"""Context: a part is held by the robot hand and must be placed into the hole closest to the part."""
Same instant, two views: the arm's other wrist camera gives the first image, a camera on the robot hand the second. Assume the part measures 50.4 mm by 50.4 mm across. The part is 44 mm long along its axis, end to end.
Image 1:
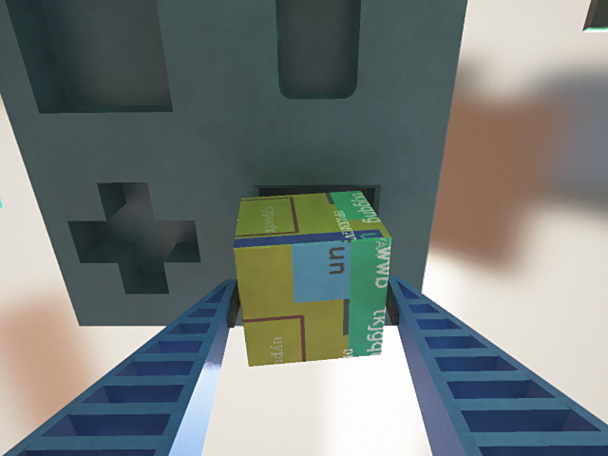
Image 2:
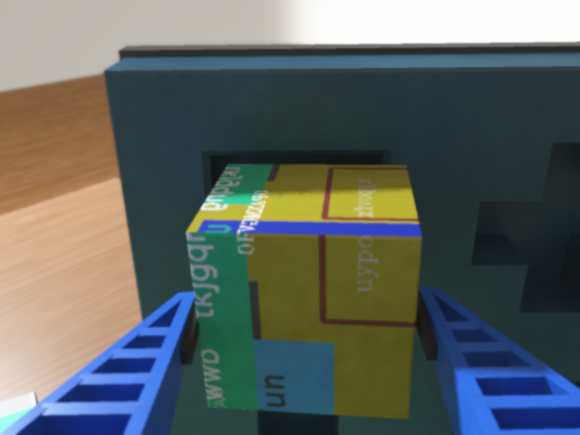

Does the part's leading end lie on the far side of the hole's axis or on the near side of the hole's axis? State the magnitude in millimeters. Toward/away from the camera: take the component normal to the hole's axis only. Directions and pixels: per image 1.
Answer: near side, 0.2 mm
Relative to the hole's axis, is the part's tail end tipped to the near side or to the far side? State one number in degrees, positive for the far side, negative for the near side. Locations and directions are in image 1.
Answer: 0
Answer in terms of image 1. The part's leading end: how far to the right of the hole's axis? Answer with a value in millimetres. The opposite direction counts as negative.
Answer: -6.2
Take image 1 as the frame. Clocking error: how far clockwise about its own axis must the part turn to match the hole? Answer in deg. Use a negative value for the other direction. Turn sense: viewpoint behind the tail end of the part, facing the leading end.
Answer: 1
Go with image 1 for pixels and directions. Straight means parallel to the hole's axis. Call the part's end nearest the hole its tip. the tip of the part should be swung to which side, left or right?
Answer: right
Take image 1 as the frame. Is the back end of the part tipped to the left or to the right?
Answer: right
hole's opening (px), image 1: (316,241)
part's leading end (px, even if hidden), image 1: (303,246)
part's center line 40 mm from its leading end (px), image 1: (313,299)
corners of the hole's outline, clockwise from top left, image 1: (258,189), (376,188), (368,287), (264,287)
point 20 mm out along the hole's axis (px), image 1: (317,263)
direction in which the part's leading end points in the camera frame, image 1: [-0.08, -0.43, 0.90]
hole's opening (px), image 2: (296,235)
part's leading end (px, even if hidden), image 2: (316,242)
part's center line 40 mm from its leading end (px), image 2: (305,321)
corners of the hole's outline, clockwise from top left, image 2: (208,157), (384,156), (374,303), (220,303)
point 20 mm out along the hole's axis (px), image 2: (296,268)
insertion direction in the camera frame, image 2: [0.01, -0.43, 0.90]
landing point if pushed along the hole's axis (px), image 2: (316,235)
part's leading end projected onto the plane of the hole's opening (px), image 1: (303,241)
